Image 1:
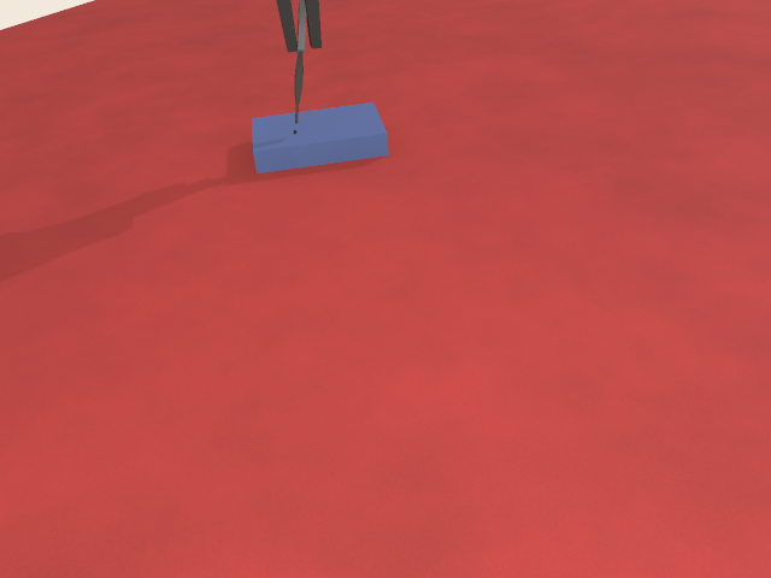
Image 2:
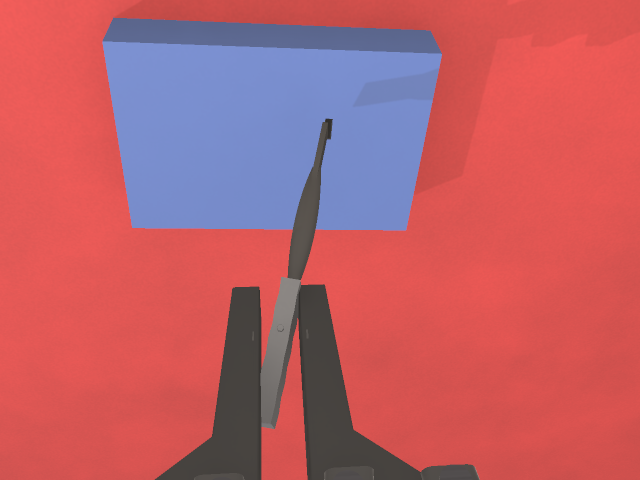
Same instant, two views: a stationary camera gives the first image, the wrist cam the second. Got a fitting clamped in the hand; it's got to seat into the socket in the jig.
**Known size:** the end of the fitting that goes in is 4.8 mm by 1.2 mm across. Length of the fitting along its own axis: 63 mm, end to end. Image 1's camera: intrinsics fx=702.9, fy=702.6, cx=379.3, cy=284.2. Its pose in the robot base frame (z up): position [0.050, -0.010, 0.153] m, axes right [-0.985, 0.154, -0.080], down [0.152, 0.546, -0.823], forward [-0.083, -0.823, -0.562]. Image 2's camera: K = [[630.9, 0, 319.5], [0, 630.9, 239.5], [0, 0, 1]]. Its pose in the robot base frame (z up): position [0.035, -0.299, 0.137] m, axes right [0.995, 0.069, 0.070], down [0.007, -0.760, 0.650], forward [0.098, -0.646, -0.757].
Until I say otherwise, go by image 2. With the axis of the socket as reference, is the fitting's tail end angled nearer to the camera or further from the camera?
further

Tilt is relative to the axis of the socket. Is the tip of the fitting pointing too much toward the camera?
Yes

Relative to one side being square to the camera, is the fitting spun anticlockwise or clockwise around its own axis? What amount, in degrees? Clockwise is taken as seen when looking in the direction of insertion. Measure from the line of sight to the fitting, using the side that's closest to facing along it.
anticlockwise, 6.2°

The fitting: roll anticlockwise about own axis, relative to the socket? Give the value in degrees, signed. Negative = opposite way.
2.7

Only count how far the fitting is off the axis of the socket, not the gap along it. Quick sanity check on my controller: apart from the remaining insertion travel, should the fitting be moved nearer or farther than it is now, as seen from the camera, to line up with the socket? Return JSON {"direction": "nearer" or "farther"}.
{"direction": "farther"}
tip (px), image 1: (296, 122)
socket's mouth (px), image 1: (295, 132)
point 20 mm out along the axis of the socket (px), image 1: (289, 95)
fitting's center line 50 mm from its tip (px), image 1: (301, 25)
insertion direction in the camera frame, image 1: [0.08, 0.82, 0.56]
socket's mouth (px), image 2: (328, 129)
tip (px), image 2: (325, 128)
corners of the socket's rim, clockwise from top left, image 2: (325, 119), (332, 119), (330, 138), (324, 138)
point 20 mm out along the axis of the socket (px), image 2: (336, 180)
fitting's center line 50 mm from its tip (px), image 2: (278, 355)
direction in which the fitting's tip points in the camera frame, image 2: [0.18, -0.91, 0.37]
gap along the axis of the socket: 6 mm
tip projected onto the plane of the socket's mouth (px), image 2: (323, 113)
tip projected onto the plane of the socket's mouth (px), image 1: (298, 134)

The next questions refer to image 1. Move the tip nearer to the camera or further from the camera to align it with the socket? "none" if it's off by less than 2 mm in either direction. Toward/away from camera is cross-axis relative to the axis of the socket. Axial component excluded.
further

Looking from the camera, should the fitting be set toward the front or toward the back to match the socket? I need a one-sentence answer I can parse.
It should be set toward the back.

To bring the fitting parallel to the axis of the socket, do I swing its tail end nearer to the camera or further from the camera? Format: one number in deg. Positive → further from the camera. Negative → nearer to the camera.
-28.2
